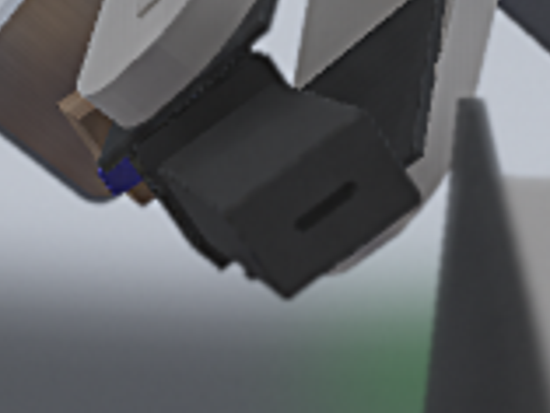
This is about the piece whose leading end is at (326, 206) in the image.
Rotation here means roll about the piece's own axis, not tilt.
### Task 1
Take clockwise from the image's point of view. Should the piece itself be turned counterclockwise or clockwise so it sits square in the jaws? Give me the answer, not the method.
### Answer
counterclockwise
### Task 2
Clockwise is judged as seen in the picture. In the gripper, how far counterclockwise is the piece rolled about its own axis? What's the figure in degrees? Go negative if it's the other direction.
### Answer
-17
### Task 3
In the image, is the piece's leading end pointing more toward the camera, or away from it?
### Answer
toward
